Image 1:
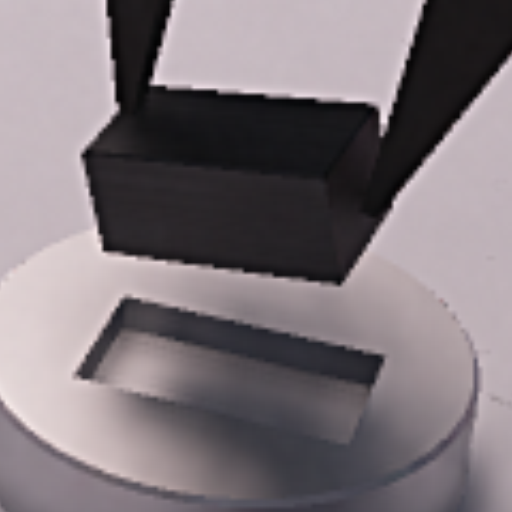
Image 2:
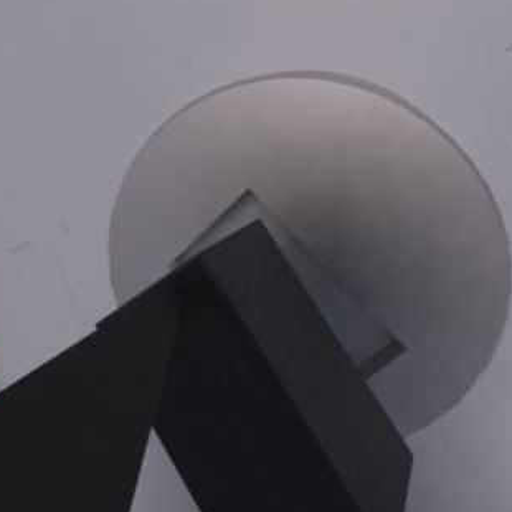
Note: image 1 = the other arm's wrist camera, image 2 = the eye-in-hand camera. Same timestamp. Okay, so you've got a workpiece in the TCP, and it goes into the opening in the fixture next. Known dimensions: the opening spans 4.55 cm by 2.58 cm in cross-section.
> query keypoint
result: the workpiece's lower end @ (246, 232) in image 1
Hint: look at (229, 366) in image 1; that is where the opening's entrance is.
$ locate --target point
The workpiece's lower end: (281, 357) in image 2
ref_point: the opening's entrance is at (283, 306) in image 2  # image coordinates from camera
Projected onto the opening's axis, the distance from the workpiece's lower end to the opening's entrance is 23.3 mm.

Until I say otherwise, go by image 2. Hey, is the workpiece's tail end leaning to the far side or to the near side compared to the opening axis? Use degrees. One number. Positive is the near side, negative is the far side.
1

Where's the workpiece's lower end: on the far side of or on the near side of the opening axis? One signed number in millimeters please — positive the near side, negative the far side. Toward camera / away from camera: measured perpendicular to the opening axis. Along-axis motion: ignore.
4

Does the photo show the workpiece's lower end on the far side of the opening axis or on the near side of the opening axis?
Near side

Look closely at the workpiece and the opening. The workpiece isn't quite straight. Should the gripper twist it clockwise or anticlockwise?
anticlockwise

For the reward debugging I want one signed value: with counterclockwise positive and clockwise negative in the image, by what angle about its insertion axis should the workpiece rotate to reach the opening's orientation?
8°

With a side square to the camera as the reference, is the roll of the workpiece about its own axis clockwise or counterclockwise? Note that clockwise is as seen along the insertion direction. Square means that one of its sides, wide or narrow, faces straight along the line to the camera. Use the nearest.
Clockwise

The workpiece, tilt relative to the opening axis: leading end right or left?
Right

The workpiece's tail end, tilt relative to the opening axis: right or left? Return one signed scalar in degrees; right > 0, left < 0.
-13
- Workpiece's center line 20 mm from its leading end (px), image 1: (226, 127)
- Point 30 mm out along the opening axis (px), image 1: (242, 211)
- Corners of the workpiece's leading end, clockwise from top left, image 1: (162, 185), (388, 211), (340, 285), (108, 253)
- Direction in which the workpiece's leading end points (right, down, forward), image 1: [0.25, 0.84, 0.49]
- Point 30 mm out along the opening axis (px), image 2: (254, 401)
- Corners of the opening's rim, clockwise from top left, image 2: (167, 266), (248, 188), (407, 349), (315, 418)
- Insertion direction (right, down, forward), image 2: [0.20, -0.18, 0.96]
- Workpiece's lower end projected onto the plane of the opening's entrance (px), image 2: (297, 292)
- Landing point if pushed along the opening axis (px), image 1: (236, 351)
